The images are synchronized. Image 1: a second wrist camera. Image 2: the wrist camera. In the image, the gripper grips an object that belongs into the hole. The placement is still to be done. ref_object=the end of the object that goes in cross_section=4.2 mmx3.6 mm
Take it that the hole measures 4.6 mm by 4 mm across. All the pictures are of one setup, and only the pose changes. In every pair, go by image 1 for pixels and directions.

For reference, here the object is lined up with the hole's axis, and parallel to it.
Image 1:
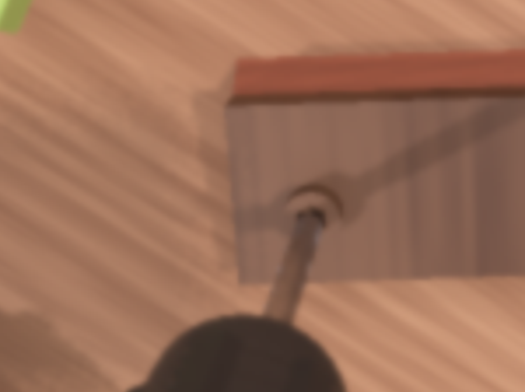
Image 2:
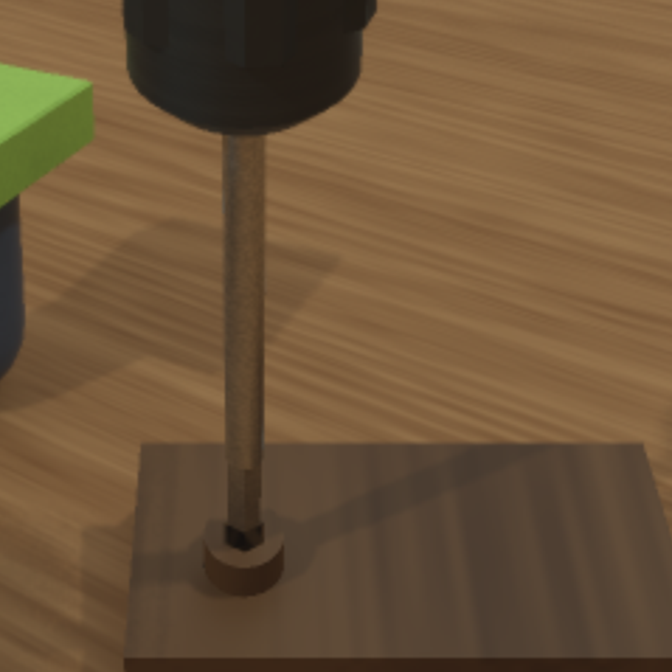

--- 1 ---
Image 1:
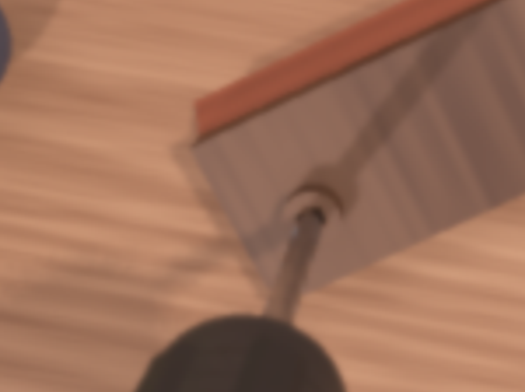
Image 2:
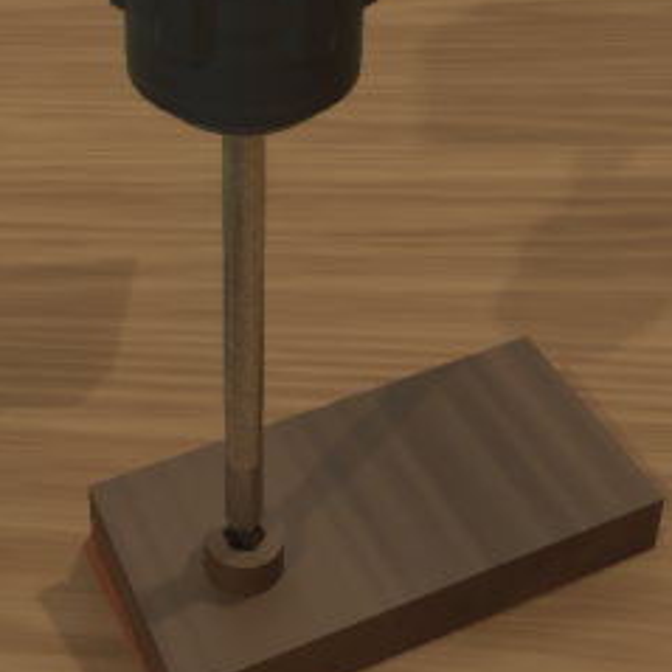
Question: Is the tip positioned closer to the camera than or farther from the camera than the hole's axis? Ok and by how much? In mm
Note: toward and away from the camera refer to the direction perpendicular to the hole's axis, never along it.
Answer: 0 mm
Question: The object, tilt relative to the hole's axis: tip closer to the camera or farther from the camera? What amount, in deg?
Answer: 0°
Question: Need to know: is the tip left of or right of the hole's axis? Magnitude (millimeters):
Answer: 0 mm
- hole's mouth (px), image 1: (311, 220)
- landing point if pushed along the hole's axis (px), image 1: (311, 220)

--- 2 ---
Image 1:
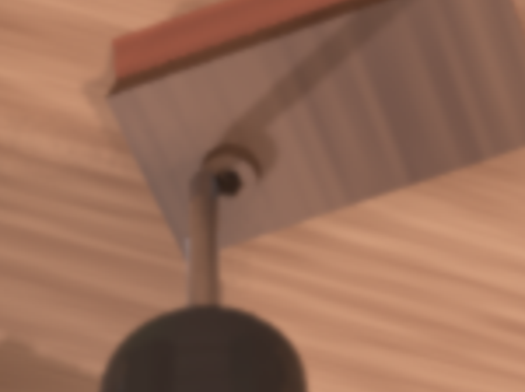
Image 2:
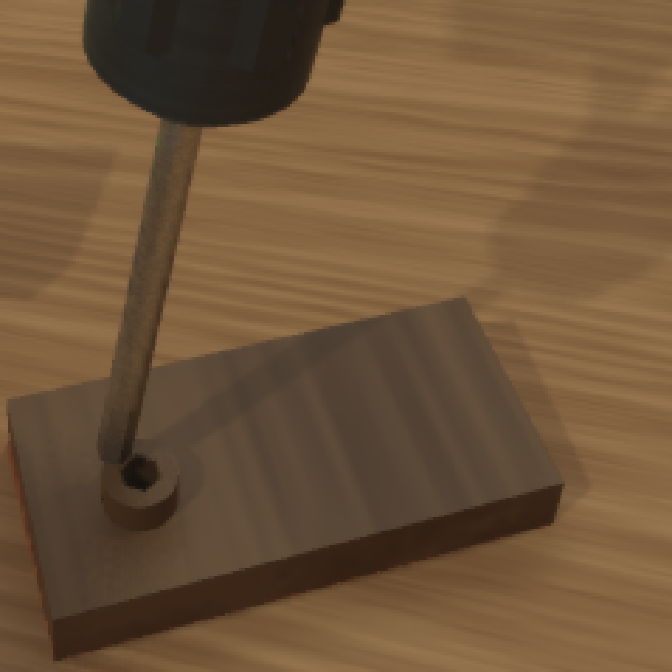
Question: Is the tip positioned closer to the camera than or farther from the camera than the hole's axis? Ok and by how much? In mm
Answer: 0 mm
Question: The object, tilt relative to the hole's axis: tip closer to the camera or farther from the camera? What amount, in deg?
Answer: 4° farther
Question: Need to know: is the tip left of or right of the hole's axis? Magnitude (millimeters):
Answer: 3 mm left
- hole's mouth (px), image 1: (227, 183)
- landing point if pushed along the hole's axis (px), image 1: (205, 176)
